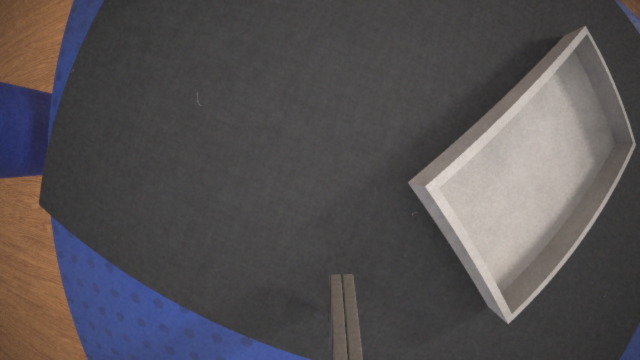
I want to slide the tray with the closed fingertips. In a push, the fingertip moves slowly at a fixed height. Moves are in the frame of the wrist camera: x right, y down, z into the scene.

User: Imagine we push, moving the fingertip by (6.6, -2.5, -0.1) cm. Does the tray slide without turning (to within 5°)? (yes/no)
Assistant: yes

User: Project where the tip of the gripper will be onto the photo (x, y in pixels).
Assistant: (484, 226)

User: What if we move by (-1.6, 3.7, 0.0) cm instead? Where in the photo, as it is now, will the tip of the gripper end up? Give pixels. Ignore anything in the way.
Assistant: (303, 358)
